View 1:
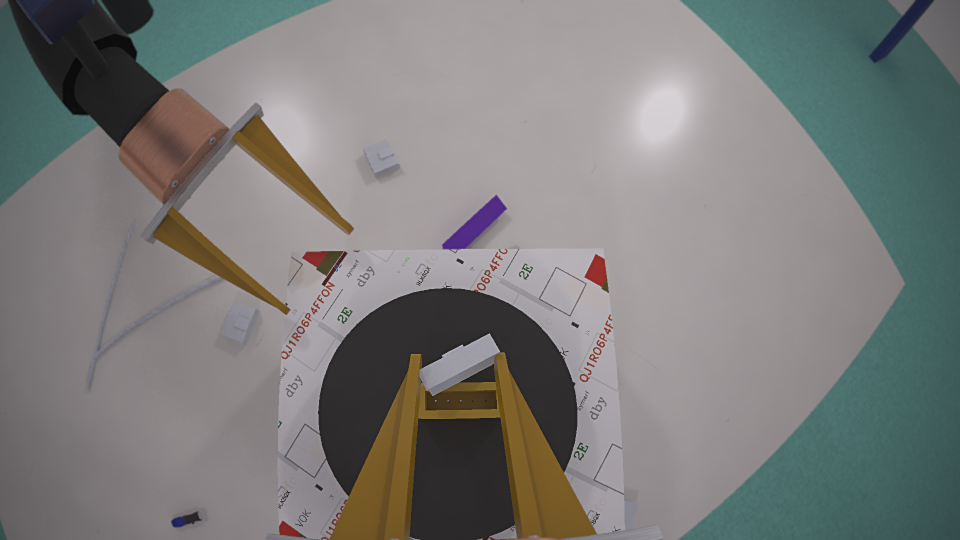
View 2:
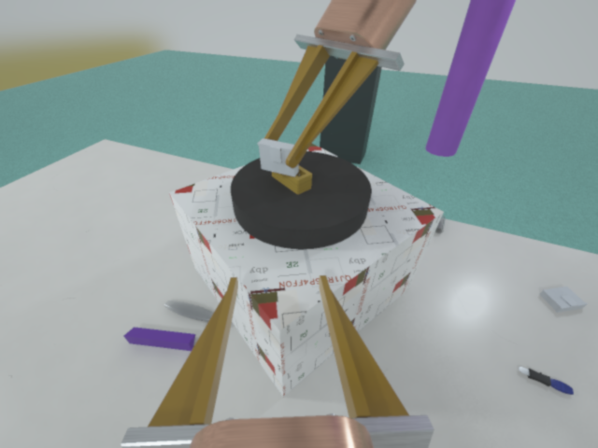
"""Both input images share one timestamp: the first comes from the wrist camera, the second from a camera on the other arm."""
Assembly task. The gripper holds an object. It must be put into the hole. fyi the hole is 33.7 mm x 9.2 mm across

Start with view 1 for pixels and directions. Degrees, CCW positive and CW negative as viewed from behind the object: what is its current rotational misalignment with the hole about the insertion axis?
27°
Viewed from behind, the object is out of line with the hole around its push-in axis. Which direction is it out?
Counterclockwise
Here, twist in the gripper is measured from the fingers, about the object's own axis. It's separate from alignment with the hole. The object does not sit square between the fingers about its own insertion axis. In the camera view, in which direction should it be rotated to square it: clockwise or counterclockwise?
Clockwise
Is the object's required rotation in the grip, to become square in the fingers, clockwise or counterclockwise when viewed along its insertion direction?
Clockwise
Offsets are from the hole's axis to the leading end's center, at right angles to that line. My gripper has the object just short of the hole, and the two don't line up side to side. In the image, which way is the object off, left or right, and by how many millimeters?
Left, 0.8 mm
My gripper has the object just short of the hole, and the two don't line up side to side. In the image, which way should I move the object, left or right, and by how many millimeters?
Right, 0.8 mm
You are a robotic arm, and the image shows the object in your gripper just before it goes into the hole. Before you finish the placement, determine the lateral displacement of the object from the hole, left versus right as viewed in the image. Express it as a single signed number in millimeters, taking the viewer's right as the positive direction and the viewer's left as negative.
-0.8 mm
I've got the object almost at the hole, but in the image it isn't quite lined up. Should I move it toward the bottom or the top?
bottom
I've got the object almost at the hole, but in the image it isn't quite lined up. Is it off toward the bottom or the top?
top
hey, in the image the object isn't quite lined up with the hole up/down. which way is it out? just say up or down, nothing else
up
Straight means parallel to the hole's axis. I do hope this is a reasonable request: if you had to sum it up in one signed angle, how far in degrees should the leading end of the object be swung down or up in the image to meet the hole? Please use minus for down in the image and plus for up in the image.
+3°
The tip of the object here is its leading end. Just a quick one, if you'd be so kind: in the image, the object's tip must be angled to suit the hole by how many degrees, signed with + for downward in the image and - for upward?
-3°
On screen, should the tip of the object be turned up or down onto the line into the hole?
up
